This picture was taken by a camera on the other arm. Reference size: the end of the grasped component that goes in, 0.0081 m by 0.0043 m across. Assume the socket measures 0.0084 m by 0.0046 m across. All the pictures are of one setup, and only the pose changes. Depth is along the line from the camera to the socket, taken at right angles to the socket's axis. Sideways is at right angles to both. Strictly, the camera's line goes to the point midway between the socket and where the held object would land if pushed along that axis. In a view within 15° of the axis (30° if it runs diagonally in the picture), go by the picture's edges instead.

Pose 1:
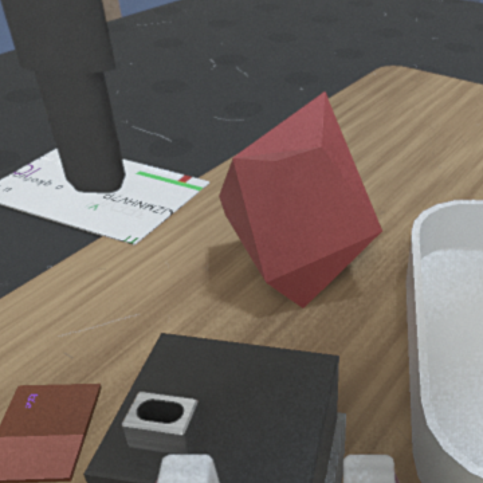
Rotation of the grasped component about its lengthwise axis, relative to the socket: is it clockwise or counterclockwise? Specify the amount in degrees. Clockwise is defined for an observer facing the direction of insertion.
6° counterclockwise
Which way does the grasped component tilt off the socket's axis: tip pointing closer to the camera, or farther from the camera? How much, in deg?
0°

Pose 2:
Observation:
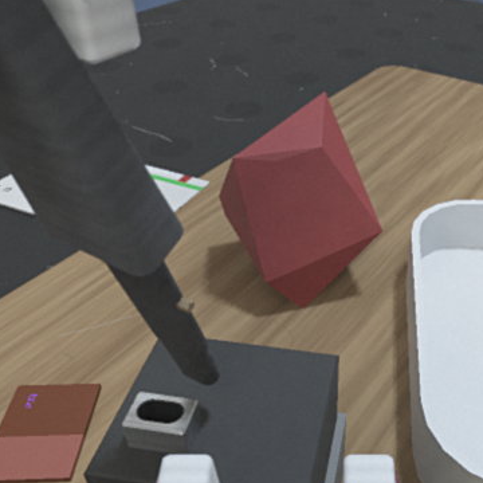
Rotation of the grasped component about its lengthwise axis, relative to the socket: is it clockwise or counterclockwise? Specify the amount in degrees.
19° clockwise
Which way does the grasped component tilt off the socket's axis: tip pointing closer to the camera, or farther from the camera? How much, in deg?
17° farther

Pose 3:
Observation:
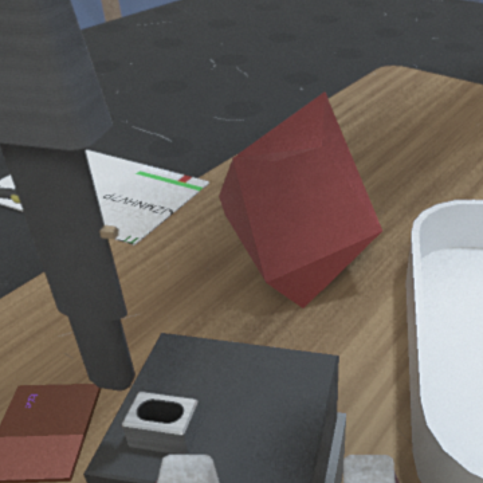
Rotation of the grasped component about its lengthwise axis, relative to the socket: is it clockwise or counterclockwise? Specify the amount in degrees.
1° clockwise
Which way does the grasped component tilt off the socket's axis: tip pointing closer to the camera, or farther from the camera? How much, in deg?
0°

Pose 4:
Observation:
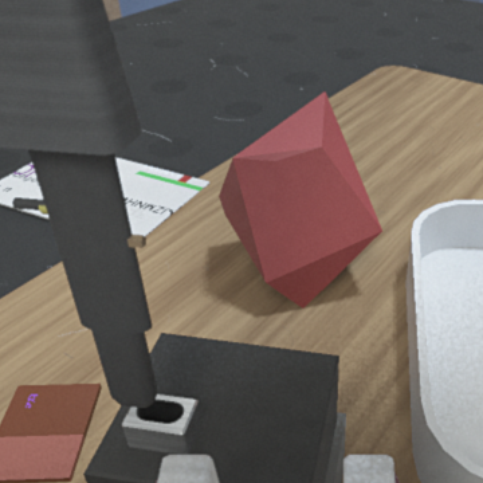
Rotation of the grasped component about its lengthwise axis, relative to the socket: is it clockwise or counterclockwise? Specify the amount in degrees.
0°
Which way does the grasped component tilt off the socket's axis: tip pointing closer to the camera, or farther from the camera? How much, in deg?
3° closer

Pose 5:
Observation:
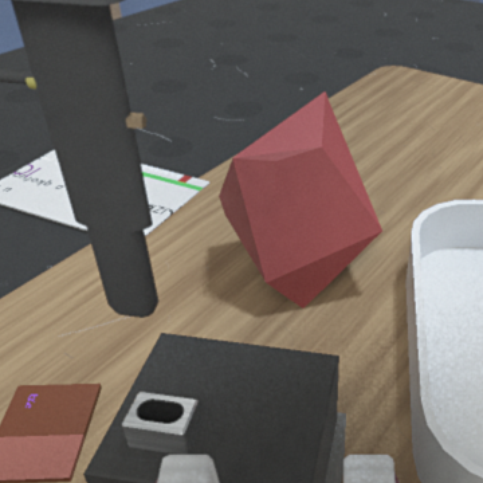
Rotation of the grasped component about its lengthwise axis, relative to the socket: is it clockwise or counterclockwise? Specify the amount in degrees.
0°
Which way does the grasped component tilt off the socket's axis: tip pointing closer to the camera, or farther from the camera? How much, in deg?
0°

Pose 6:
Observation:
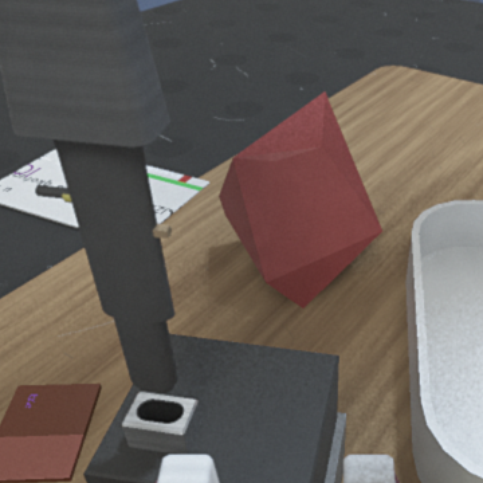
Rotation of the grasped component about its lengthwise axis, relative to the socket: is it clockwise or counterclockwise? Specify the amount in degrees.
0°
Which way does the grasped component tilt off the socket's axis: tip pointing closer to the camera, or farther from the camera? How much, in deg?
0°

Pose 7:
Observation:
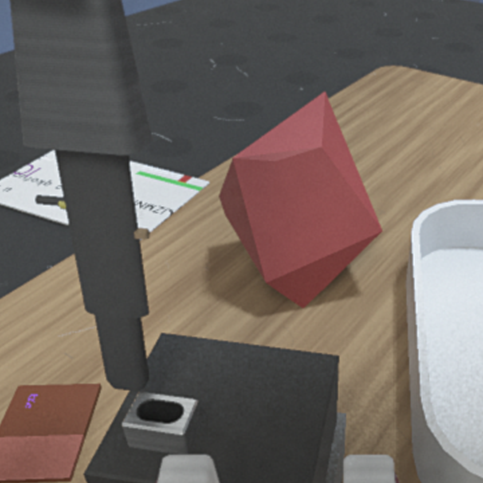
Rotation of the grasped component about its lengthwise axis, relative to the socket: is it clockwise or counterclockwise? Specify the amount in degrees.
2° counterclockwise
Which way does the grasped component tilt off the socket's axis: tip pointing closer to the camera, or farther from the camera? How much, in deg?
7° closer
